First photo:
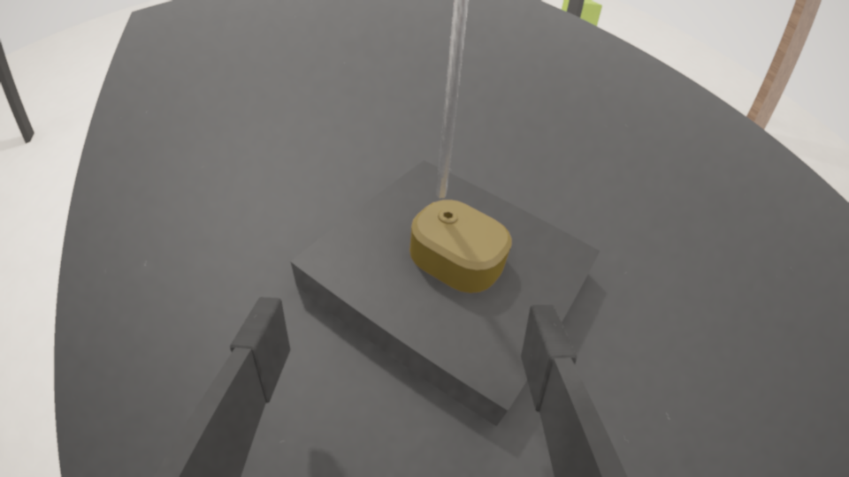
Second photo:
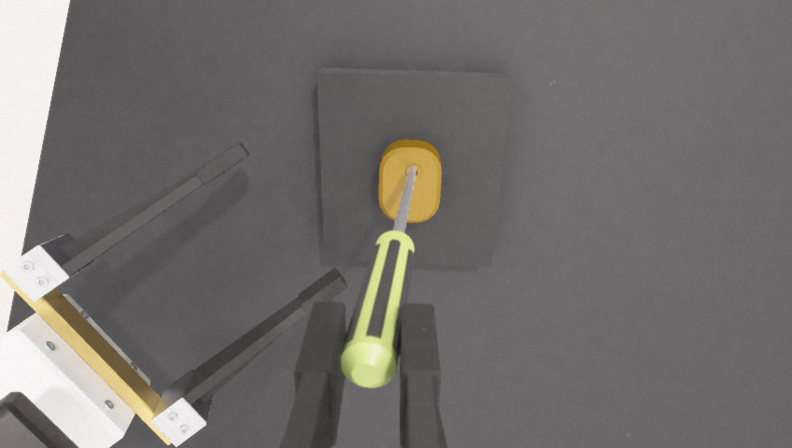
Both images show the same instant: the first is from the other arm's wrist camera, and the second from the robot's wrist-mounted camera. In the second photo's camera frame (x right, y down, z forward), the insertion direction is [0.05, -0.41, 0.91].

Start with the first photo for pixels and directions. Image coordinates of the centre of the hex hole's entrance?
(448, 215)
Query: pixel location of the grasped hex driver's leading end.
(441, 195)
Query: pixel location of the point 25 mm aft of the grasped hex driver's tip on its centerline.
(446, 140)
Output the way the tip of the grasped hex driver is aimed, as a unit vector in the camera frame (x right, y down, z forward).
[-0.05, 0.66, 0.75]
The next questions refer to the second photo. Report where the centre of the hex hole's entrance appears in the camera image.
(413, 172)
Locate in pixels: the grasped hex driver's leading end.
(412, 169)
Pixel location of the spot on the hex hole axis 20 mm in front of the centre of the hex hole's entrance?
(412, 187)
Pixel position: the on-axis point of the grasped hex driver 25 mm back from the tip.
(408, 188)
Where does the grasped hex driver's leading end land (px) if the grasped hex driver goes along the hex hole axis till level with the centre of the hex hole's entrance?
(413, 164)
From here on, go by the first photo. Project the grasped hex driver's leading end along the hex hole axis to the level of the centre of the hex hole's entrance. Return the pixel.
(438, 210)
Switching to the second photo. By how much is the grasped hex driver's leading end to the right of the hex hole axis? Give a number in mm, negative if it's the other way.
-0.5
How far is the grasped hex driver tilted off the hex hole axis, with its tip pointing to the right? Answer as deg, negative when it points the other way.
3
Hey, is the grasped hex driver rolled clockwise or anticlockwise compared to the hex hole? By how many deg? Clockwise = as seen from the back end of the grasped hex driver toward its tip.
Unclear from this view: probably between 32° clockwise and 4° clockwise. I'd look again from closer, or from another side.
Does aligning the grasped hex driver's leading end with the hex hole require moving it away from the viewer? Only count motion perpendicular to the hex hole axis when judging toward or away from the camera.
yes
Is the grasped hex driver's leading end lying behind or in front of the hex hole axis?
in front
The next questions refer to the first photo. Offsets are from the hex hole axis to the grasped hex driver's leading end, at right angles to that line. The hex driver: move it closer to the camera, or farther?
Closer
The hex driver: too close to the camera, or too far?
Too far
